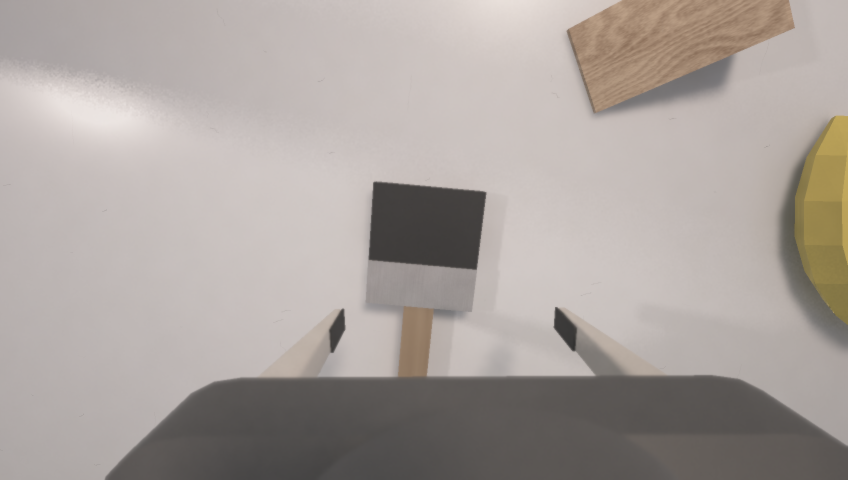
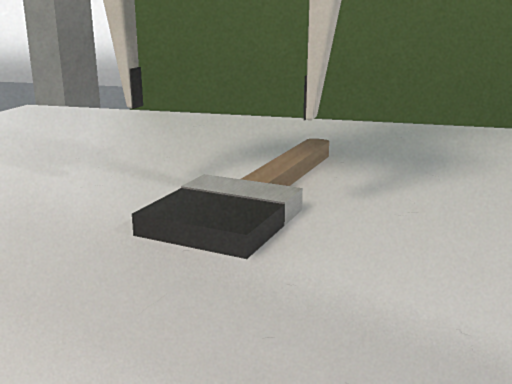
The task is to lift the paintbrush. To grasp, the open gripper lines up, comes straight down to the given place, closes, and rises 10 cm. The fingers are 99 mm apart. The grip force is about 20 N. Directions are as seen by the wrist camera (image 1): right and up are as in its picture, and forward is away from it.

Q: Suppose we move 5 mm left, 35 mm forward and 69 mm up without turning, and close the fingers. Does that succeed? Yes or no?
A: No

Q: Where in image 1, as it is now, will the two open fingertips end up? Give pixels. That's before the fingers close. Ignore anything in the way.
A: [350, 185] and [522, 183]

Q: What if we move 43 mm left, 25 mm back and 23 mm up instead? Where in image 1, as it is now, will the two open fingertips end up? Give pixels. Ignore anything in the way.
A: [225, 276] and [470, 274]

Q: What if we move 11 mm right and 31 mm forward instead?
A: [377, 306] and [553, 305]

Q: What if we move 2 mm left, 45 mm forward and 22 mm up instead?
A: [359, 265] and [523, 264]

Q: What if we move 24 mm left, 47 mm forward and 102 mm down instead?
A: [322, 469] and [486, 469]

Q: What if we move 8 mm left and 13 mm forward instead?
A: [334, 313] and [527, 311]

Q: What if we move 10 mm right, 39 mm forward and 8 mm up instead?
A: [377, 289] and [547, 288]

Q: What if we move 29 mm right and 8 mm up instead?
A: [406, 301] and [615, 300]
